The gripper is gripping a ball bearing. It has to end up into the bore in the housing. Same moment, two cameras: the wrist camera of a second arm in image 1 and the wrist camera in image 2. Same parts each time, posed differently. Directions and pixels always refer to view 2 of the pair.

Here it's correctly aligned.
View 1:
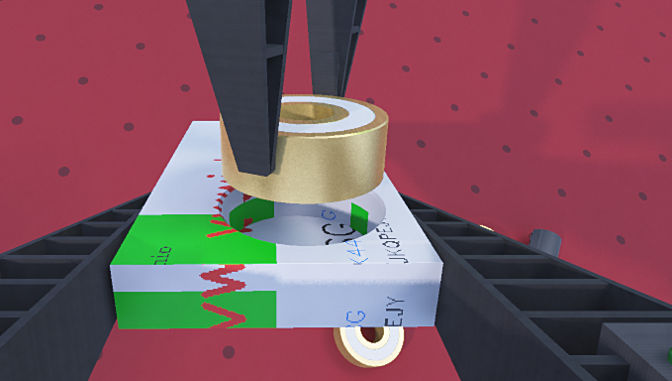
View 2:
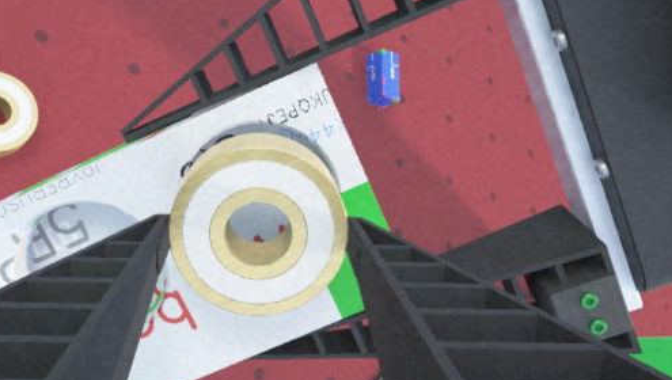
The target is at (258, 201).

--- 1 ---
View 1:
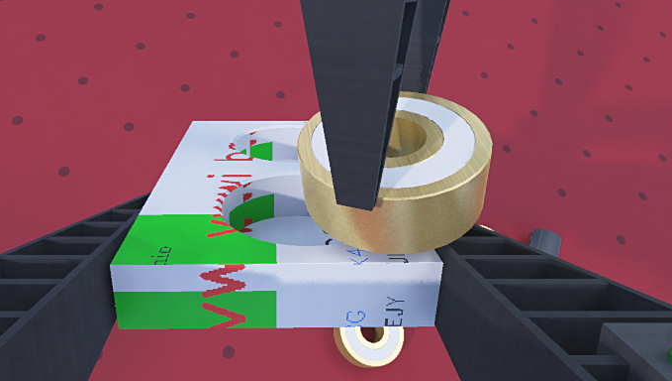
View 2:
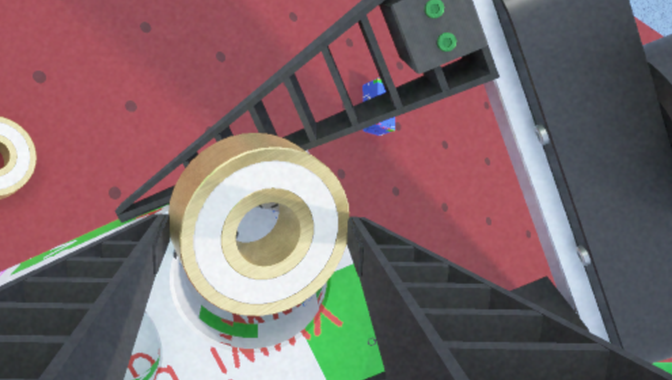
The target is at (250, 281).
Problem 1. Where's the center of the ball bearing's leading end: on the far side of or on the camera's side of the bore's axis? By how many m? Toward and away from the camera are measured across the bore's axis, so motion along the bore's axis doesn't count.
camera's side, 0.022 m
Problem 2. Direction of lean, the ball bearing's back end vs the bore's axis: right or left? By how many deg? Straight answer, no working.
right, 18°
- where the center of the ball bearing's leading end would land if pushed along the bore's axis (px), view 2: (250, 202)
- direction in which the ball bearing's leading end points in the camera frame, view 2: [-0.31, -0.26, 0.92]
